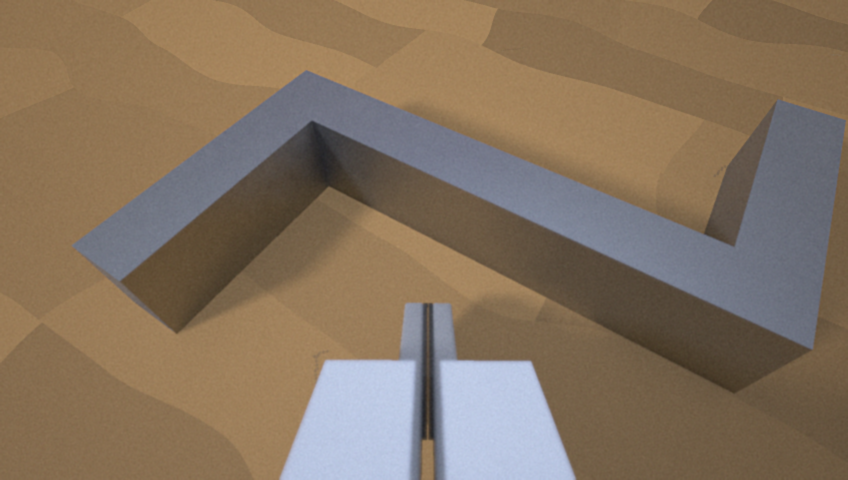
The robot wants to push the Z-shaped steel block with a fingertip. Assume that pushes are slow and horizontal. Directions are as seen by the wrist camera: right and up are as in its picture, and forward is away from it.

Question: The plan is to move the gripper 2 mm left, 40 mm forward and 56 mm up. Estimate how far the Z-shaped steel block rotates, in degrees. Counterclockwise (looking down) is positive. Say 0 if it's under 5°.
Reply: -20

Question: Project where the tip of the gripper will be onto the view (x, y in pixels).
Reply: [420, 125]

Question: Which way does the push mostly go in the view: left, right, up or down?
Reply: up
